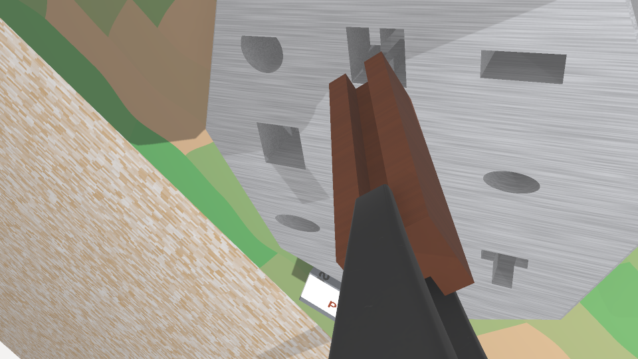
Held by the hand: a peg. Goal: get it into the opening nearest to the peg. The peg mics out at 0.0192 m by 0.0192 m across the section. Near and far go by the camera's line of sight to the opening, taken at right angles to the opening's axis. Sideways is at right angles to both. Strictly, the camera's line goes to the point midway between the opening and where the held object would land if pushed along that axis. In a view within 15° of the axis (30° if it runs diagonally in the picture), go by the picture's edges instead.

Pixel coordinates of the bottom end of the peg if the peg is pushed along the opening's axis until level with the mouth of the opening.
[398, 59]

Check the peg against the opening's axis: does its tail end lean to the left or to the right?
right

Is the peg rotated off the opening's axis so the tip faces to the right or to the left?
left

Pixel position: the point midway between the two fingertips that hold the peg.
[400, 228]

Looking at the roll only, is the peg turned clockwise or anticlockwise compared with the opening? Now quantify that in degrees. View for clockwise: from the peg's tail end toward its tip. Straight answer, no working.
anticlockwise, 26°

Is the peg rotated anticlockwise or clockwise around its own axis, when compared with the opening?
anticlockwise

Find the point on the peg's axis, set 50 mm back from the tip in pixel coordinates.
[387, 176]

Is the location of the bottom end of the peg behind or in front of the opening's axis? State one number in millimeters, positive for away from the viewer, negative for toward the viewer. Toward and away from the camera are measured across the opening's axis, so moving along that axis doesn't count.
-5.4

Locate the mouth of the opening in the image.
[376, 57]

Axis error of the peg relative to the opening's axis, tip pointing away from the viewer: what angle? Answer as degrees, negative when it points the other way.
20

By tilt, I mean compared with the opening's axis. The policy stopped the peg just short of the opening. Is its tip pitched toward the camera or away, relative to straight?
Its tip is pitched away from the camera.

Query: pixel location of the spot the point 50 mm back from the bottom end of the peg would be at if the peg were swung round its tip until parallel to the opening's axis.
[294, 178]

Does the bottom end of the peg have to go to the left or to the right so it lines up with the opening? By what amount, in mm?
left, 6.2 mm

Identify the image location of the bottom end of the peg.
[370, 91]

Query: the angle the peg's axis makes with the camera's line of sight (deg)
24°
